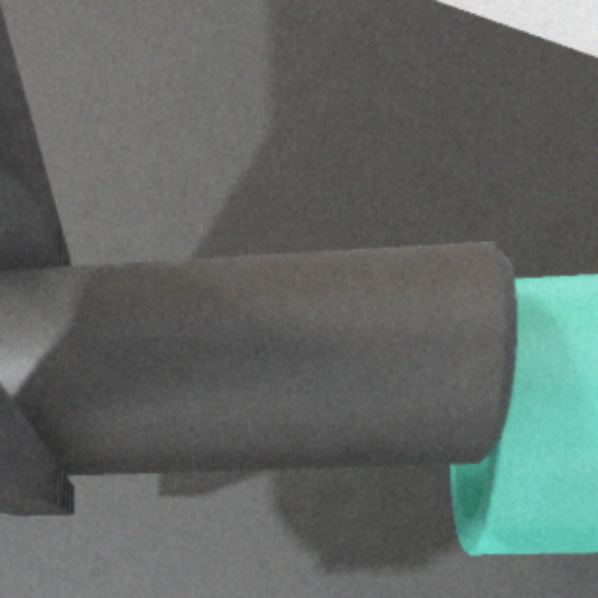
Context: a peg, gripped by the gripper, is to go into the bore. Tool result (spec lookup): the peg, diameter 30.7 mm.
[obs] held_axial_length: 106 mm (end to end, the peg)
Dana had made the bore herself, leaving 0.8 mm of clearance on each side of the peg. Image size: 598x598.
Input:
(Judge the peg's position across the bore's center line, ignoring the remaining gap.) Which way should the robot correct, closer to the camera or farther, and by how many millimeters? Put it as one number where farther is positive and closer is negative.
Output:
+16.8 mm
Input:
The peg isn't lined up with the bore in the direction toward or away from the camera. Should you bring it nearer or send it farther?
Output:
Farther
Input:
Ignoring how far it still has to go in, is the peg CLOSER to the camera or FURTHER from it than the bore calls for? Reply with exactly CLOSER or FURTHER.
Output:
CLOSER
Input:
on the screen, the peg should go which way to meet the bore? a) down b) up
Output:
a
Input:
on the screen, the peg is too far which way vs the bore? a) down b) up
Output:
b
